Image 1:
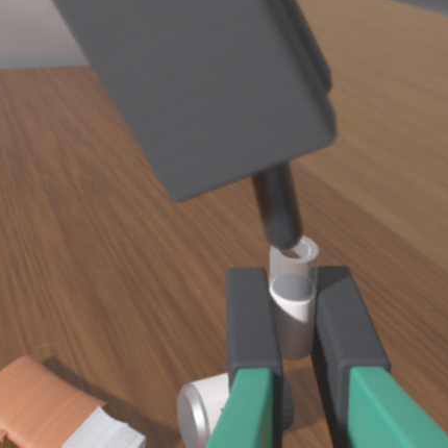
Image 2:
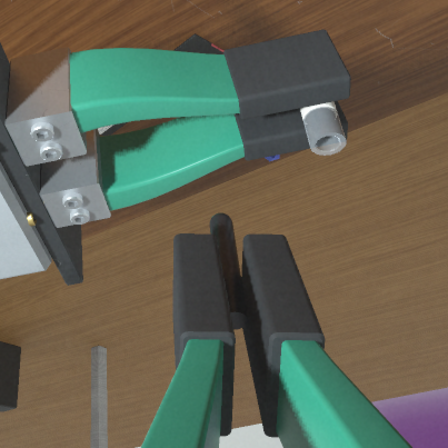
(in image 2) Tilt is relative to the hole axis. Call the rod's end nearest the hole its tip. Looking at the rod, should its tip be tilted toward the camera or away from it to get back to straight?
toward
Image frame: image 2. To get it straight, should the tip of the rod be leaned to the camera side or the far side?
Lean it 12° to the camera side.
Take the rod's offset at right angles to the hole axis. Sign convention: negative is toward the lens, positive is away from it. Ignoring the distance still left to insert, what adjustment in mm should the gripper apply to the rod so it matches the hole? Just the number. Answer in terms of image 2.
8
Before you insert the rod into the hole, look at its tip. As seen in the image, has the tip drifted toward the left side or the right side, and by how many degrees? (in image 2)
The left side, 2 degrees
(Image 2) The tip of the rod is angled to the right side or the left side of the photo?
It is angled to the left side.
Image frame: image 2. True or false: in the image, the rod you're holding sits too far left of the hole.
True
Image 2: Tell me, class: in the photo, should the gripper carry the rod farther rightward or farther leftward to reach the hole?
It should carry it farther rightward.
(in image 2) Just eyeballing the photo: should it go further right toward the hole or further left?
It should go further right.
